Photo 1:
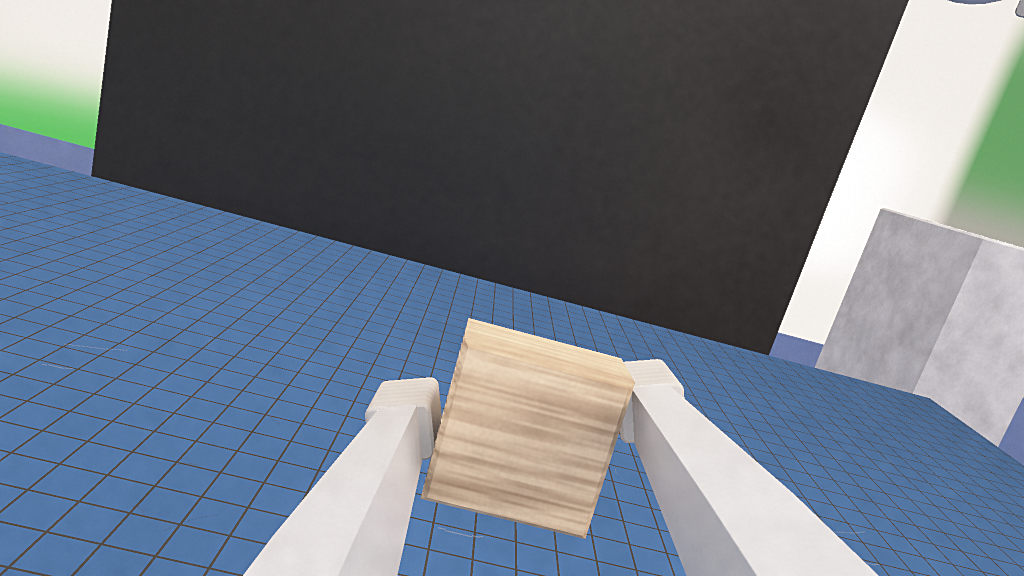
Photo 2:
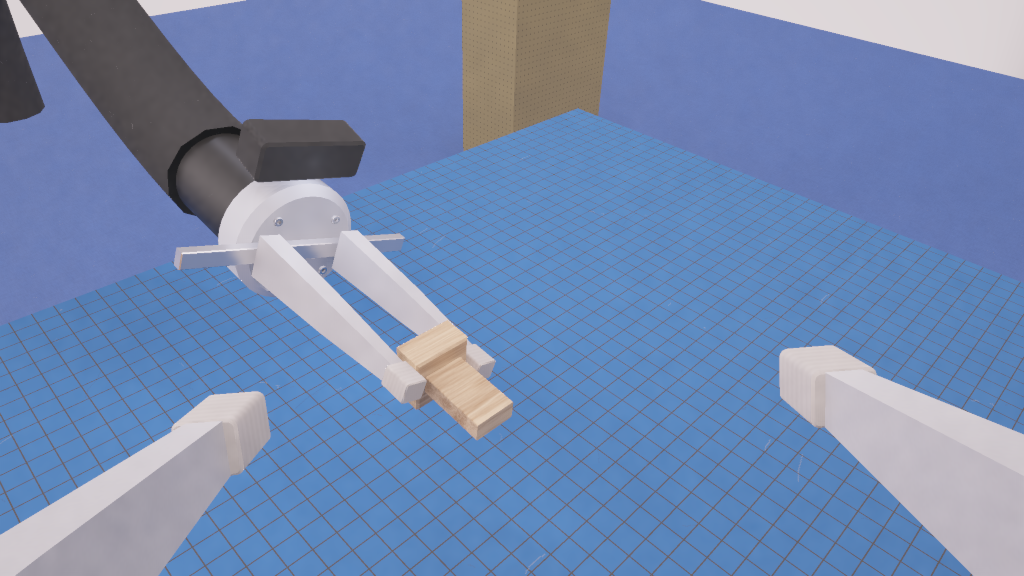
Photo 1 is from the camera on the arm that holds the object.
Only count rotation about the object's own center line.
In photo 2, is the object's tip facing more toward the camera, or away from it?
Toward
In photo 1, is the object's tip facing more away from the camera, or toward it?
Away
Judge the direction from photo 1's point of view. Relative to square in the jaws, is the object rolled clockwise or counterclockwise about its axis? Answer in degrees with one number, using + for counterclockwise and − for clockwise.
-20
